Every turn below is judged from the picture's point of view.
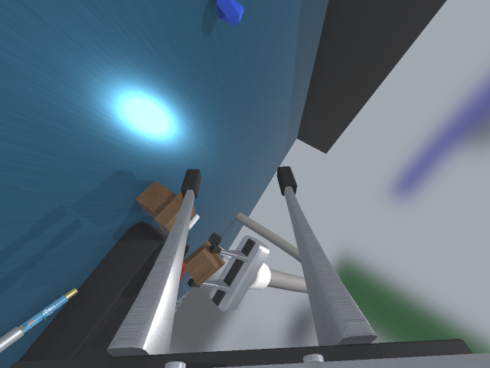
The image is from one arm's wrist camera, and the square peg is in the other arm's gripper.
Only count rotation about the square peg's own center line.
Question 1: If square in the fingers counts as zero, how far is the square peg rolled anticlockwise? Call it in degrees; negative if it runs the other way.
-19
